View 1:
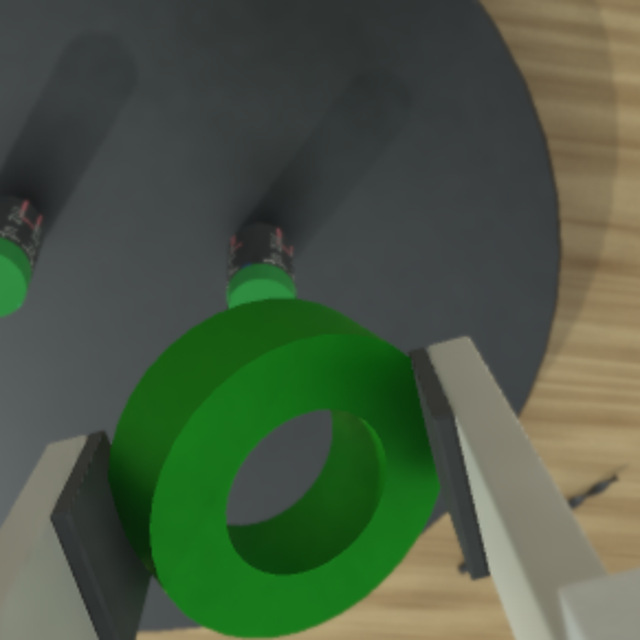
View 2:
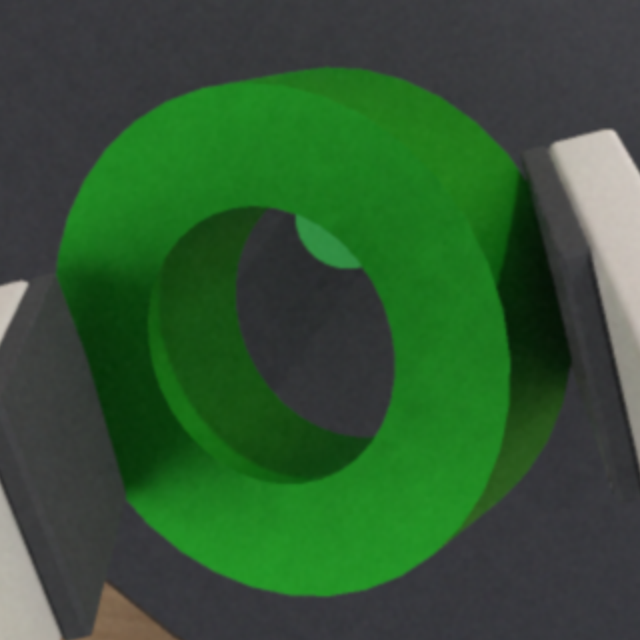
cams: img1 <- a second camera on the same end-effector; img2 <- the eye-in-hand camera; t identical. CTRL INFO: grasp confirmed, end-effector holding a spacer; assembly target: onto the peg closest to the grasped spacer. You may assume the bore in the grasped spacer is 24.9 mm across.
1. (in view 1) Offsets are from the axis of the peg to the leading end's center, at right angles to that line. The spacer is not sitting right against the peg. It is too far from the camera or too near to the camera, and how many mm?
Too near to the camera, by 6 mm.
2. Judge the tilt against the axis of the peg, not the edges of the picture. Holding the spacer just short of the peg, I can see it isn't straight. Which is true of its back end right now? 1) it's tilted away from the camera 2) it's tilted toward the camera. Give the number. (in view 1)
2
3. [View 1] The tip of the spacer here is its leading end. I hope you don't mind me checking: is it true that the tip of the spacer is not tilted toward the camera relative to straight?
Yes
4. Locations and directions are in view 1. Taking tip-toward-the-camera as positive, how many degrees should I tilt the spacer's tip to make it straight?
7 degrees
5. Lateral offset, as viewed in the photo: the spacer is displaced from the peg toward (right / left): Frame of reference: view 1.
Left
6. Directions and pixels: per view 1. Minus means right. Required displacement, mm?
-1 mm
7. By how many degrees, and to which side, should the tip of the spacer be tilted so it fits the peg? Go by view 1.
27° to the right
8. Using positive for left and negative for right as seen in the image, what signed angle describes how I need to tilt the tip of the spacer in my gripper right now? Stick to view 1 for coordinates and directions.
-27°
